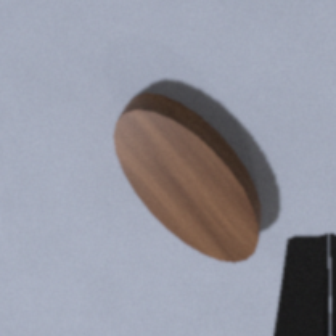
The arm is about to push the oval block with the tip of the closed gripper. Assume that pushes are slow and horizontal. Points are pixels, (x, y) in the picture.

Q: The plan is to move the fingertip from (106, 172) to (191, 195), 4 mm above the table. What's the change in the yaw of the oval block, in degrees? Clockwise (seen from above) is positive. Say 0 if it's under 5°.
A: -17
